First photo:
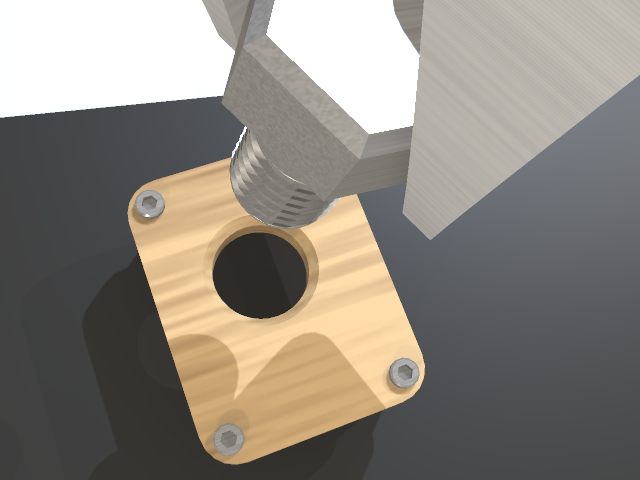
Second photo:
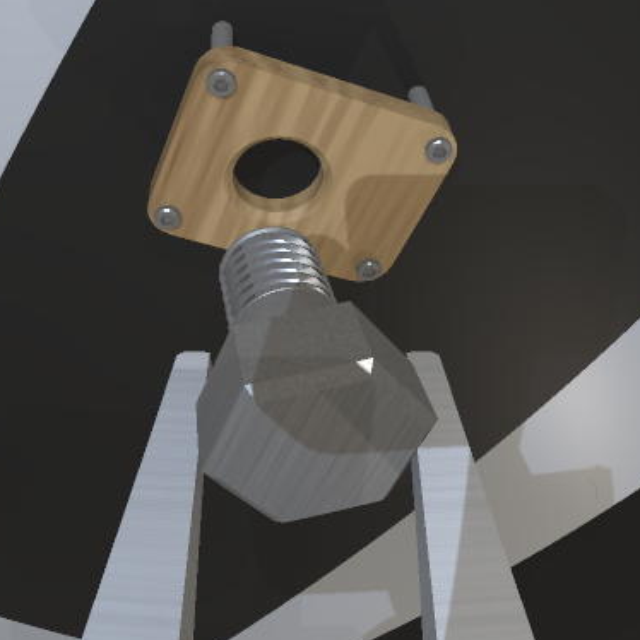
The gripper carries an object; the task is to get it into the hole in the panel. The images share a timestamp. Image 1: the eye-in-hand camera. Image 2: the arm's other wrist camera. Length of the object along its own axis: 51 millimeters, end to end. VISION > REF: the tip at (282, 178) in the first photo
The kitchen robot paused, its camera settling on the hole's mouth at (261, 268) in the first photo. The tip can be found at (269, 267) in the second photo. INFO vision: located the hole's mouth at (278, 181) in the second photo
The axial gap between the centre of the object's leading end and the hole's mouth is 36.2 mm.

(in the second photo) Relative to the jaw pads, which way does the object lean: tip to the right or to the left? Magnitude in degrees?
11° left

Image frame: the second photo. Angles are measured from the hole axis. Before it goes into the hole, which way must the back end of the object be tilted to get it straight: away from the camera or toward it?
The back end must be tilted 8° away from the camera.

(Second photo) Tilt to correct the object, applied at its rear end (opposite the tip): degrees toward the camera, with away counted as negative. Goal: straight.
-8°

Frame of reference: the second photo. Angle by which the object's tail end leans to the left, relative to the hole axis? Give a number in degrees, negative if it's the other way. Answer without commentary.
-7

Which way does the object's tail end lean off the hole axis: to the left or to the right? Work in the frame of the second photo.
right

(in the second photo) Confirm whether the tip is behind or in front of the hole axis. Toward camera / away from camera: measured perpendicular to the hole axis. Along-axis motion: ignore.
in front

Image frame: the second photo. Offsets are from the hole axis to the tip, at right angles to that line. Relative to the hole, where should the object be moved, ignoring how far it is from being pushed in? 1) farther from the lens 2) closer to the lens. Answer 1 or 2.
1
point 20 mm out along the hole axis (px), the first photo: (265, 242)
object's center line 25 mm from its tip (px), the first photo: (324, 116)
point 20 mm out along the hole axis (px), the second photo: (283, 236)
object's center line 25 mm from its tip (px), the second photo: (292, 347)
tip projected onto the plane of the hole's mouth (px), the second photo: (262, 160)
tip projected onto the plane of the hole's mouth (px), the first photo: (271, 239)

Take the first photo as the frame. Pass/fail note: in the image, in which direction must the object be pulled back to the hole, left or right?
Left

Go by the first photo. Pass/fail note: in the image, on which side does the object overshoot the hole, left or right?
Right
